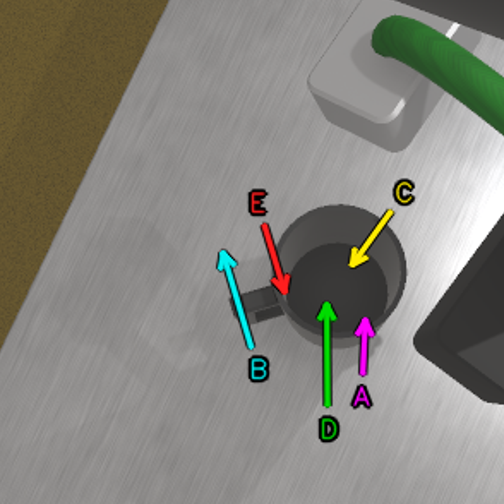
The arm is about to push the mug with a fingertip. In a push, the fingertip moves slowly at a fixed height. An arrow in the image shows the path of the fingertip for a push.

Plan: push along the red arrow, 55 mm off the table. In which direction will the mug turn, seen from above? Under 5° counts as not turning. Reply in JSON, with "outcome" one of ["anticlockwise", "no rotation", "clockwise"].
{"outcome": "anticlockwise"}
